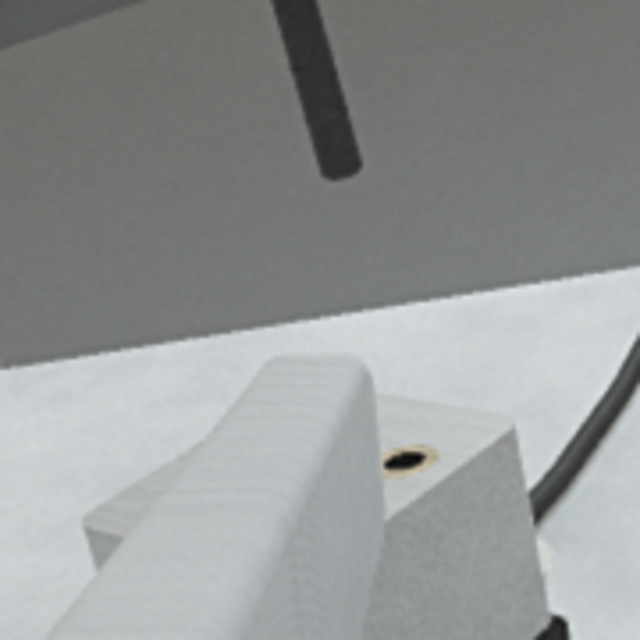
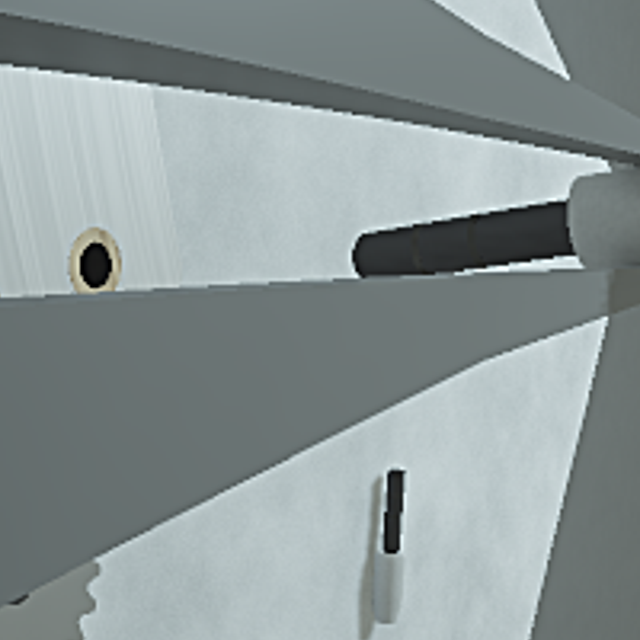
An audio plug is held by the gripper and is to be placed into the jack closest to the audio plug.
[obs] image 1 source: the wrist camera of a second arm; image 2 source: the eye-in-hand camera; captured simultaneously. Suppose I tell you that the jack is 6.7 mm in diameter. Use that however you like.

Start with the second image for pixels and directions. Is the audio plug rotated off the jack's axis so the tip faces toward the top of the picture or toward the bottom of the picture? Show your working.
Tip at [362, 260]
30 mm back along its center line: [587, 224]
If it were straight, that would be at [590, 258]
The difference has a component of 34.0 px toward the top of the picture
At about 9.0 px/mm, that's 34.0 / 9.0 = 3.8 mm
Its back end leans asin(3.8 / 30) = 7° that way, so its tip points toward the bottom of the picture
Final answer: down

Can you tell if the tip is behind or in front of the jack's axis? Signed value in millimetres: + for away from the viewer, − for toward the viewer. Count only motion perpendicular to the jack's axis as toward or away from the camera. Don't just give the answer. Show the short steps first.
The second image: tip at [362, 260], jack at [95, 265]
The first image: tip at [343, 176], jack at [404, 461]
Let g be the gap along the axis, d the offset away from the second image's camera, and s the offset downward in the second image
s ≈ 0.0 mm
In the second image it looks 32.5 mm out along the axis: 0.69 g + 0.72 d = 32.5
In the first image it looks -0.1 mm across the axis (right is positive): 0.87 d + 0.49 s = -0.1
Solving: g = 47.2 mm, d = -0.1 mm
Final answer: -0.1

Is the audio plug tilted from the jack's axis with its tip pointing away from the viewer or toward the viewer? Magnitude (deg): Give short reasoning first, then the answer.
Tip at [362, 260]
30 mm back along its center line: [587, 224]
If it were straight, that would be at [590, 258]
The difference has a component of 0.6 px toward the viewer
At about 3.36 px/mm, that's 0.6 / 3.36 = 0.2 mm
Its back end leans asin(0.2 / 30) = 0° that way
Final answer: 0°
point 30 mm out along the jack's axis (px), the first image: [367, 282]
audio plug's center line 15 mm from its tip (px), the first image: [315, 77]
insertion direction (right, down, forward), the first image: [0.14, 0.91, 0.38]
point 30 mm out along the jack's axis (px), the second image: [254, 261]
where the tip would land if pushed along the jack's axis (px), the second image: [94, 265]
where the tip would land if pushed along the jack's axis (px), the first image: [403, 461]
